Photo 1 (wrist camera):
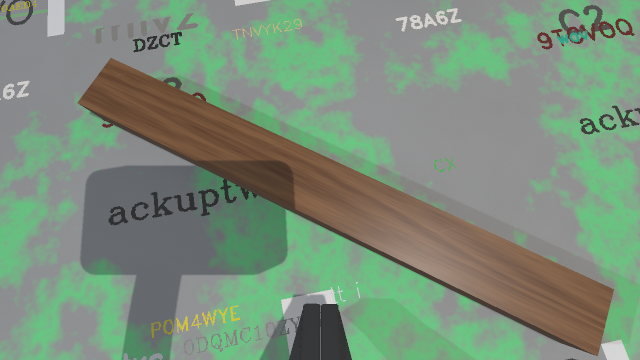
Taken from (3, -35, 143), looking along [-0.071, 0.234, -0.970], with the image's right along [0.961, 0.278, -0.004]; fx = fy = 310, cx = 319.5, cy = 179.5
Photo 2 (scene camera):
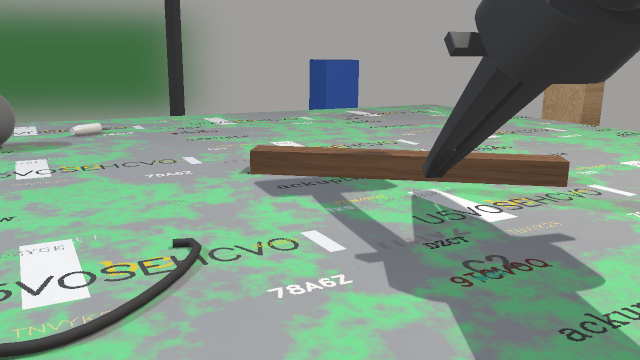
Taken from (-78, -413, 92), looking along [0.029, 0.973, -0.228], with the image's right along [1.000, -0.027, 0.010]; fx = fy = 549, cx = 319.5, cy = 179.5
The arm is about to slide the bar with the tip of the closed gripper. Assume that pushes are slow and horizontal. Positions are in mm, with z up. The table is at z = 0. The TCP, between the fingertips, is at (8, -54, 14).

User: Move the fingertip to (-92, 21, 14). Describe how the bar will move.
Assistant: It slides, and turns clockwise by about 10° (seen from above).

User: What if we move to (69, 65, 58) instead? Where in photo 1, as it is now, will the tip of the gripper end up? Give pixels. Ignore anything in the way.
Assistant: (599, 10)

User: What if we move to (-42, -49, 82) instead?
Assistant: (74, 262)
